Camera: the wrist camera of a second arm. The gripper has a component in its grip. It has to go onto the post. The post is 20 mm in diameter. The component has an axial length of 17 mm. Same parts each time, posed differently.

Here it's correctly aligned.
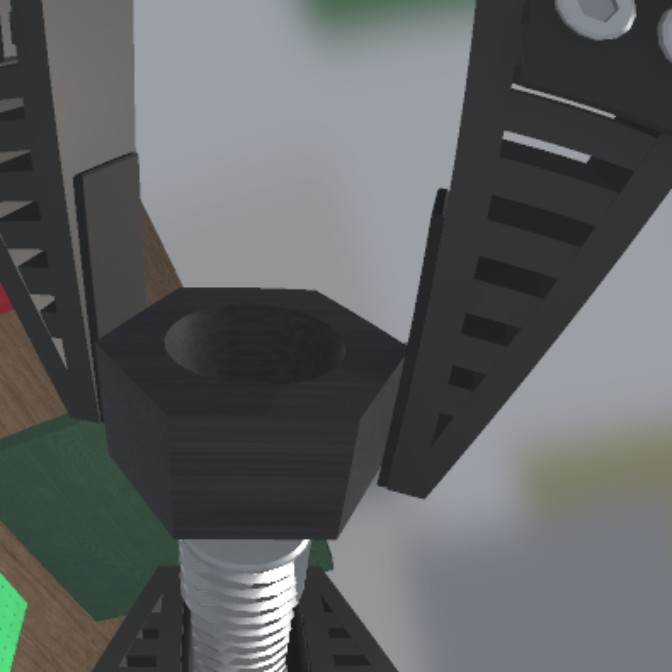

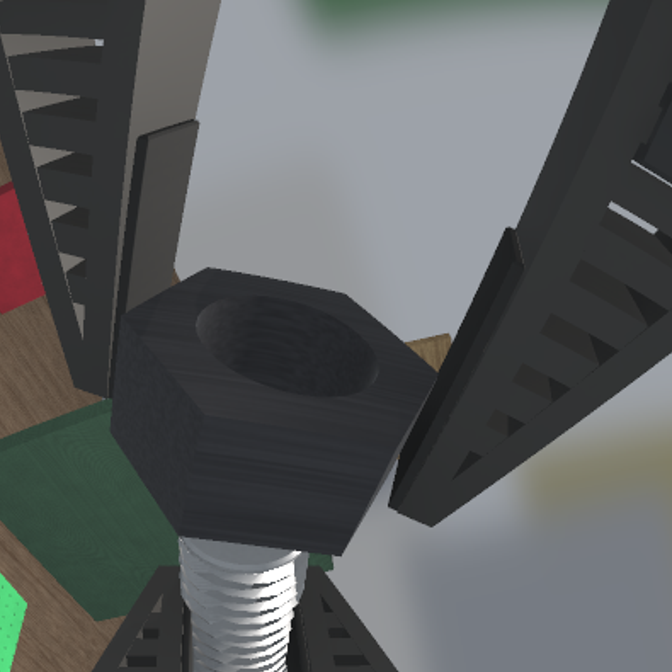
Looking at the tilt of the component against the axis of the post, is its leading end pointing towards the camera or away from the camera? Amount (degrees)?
2.9° away
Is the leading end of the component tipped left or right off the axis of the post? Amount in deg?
10.3° left
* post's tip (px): x=245, y=518
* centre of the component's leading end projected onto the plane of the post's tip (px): x=250, y=527

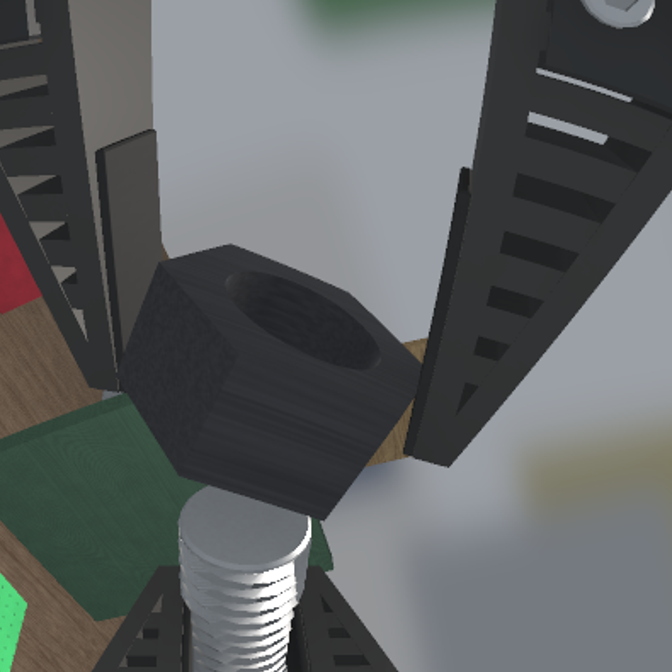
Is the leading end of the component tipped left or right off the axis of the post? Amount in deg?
21.8° left
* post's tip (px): x=245, y=518
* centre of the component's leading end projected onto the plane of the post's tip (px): x=243, y=498

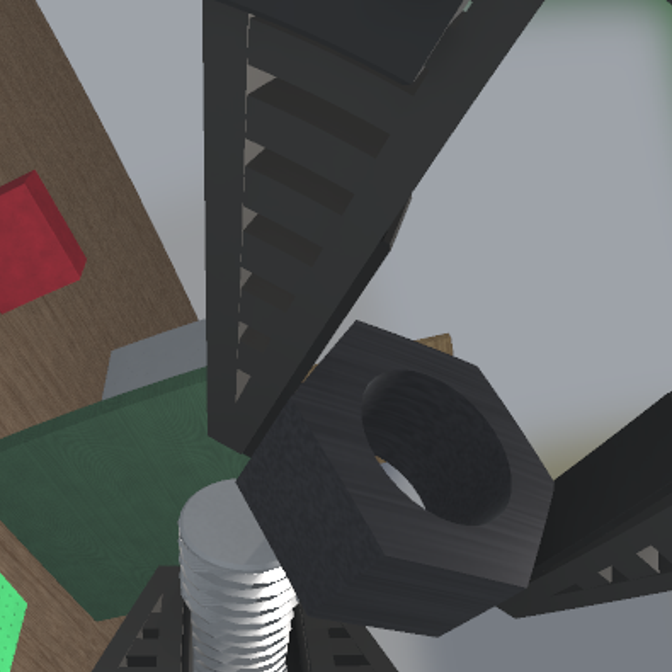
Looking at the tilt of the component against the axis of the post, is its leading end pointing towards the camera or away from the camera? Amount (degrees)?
13.2° away
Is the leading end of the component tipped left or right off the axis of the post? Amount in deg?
20.4° left
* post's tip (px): x=245, y=518
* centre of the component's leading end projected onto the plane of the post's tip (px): x=357, y=551

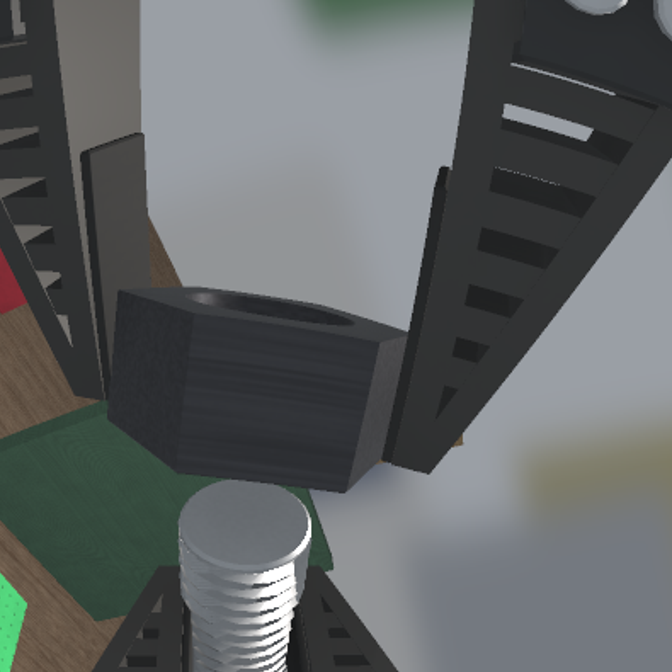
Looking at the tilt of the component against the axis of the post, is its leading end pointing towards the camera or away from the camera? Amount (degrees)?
18.2° towards
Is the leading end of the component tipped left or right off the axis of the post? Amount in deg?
5.9° left
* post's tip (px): x=245, y=518
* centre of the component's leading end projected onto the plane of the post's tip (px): x=245, y=516

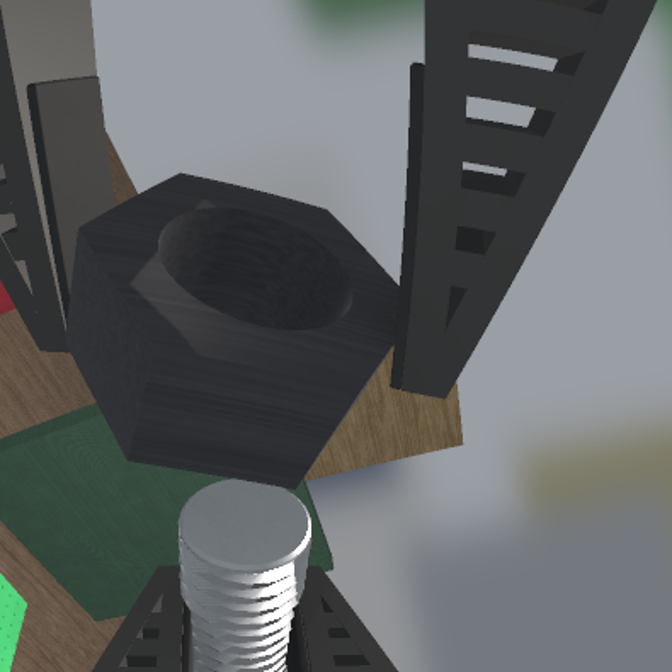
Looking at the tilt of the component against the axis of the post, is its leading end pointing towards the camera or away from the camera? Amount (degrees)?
15.0° away
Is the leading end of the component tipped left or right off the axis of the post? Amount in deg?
14.6° left
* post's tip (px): x=245, y=518
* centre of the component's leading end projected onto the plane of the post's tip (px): x=215, y=511

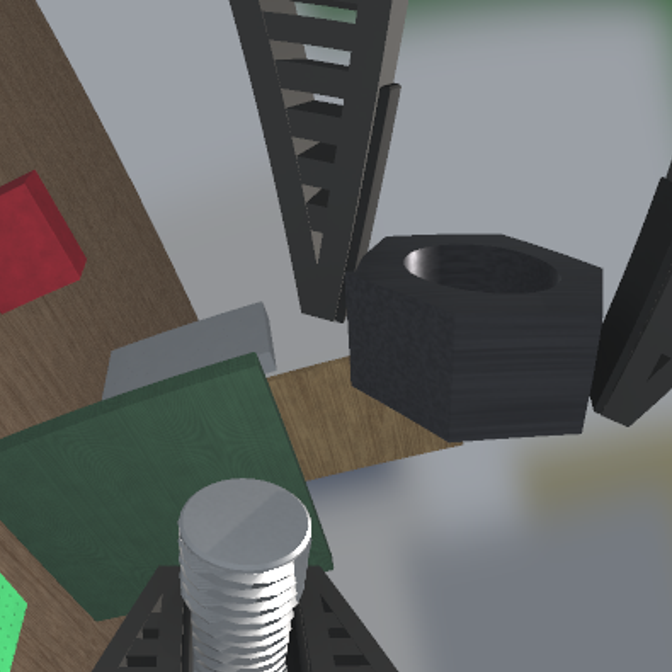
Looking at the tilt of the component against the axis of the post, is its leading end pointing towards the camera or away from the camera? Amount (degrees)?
0.5° towards
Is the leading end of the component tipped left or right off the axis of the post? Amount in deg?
10.2° right
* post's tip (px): x=245, y=518
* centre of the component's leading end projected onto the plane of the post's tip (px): x=444, y=483

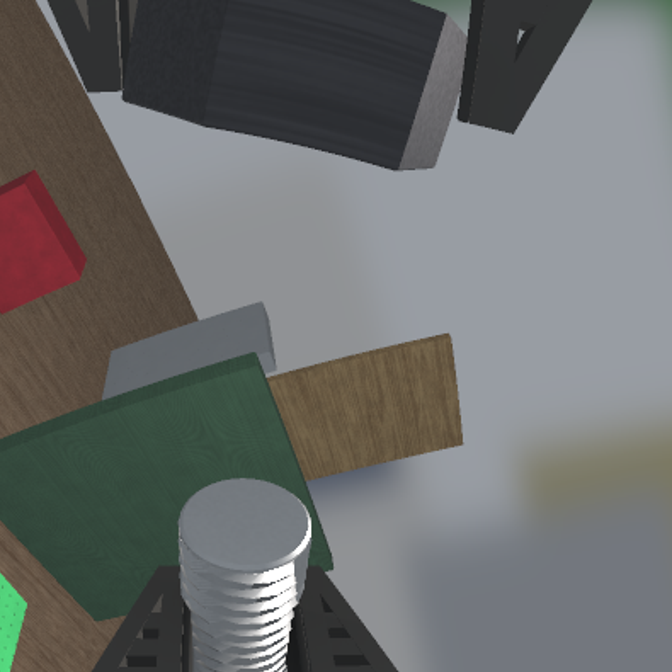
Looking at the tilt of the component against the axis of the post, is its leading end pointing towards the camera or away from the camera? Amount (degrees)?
2.4° towards
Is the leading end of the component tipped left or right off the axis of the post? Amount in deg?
10.1° left
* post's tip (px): x=245, y=518
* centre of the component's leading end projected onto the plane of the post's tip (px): x=262, y=470
